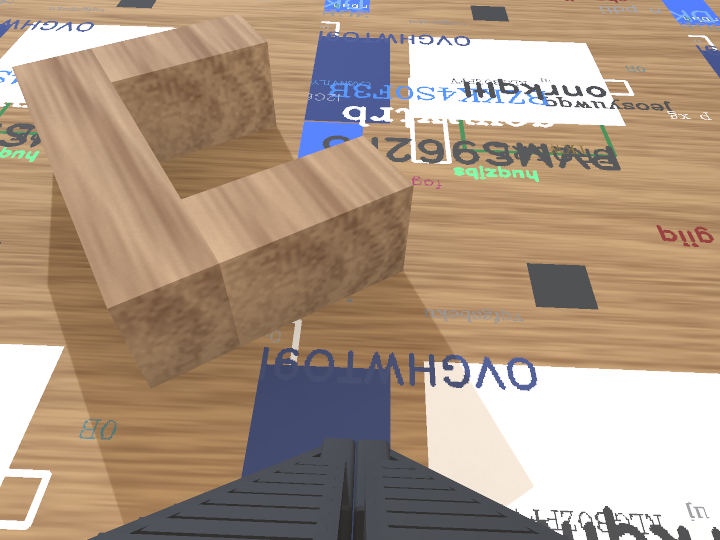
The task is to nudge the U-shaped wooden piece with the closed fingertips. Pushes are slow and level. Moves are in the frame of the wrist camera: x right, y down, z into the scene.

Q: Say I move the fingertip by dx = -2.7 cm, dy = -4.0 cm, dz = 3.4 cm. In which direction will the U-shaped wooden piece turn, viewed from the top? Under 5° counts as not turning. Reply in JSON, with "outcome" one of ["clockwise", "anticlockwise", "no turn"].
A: {"outcome": "no turn"}

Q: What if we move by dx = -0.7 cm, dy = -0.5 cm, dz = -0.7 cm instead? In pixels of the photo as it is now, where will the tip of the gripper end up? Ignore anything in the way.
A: (319, 449)
